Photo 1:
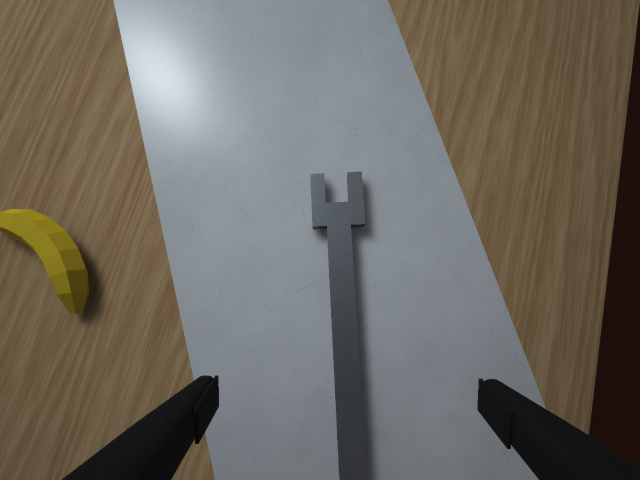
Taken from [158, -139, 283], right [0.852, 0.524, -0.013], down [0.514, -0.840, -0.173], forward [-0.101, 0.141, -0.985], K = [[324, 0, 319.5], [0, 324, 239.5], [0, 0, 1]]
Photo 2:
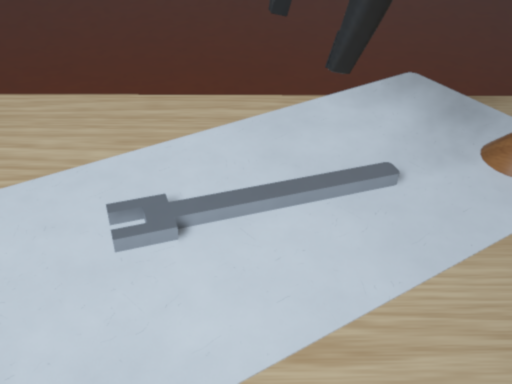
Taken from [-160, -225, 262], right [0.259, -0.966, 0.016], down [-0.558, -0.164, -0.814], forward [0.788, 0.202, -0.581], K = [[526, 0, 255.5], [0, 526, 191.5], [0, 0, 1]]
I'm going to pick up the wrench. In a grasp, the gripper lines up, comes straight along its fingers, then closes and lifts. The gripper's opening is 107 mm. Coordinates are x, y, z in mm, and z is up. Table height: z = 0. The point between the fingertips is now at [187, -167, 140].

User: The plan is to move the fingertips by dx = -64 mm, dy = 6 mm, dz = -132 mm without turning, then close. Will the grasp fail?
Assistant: Yes.

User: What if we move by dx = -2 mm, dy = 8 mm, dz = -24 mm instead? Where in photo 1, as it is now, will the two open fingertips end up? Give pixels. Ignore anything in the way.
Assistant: [241, 359] and [460, 362]

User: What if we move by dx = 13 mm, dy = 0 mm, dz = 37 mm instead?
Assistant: [213, 449] and [575, 455]

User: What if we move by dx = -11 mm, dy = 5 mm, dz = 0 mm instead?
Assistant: [203, 365] and [458, 368]

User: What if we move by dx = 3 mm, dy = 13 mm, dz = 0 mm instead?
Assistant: [241, 366] and [497, 369]

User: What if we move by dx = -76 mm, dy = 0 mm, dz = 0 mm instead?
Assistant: [77, 293] and [320, 295]

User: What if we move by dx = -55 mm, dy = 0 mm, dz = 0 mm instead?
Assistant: [114, 319] and [361, 321]

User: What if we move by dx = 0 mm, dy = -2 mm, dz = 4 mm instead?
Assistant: [212, 399] and [479, 402]
